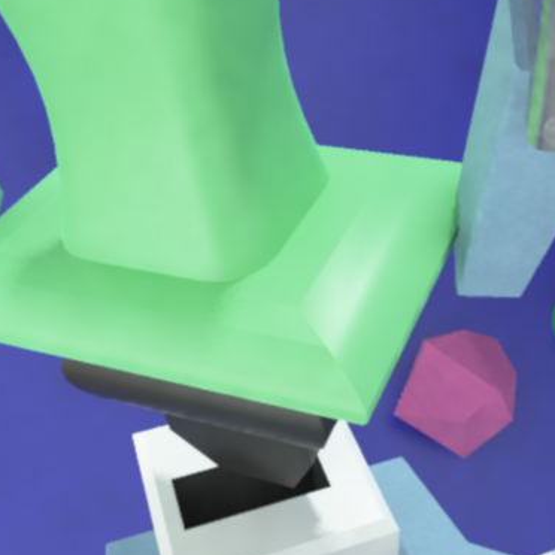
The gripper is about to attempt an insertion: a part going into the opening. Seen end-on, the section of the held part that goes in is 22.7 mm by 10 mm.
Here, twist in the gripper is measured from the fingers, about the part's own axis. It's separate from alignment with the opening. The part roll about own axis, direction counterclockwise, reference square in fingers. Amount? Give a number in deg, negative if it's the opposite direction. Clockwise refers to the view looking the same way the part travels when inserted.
-21

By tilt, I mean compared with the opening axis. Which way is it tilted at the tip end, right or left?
right

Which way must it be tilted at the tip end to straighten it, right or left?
left

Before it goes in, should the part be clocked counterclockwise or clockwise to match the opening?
counterclockwise

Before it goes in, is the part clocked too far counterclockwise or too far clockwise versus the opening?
clockwise

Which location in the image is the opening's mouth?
[250, 483]

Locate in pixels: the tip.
[265, 465]

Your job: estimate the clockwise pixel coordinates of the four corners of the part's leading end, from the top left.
[237, 443], [308, 461], [293, 487], [222, 469]

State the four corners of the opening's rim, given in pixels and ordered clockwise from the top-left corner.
[170, 479], [311, 439], [331, 486], [184, 530]

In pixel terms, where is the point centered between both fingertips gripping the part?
[225, 241]

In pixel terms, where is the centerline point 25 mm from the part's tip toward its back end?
[235, 346]

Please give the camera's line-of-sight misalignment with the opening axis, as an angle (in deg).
40

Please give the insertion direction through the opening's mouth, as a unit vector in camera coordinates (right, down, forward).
[0.01, 0.74, 0.67]

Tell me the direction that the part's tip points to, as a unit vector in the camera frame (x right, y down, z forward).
[0.08, 0.72, 0.69]

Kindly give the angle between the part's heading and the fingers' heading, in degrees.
21

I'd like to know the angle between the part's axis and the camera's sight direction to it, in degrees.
41

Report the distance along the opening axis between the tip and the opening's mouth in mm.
3.4 mm

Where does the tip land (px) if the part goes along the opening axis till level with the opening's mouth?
[267, 479]

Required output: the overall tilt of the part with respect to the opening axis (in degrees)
4
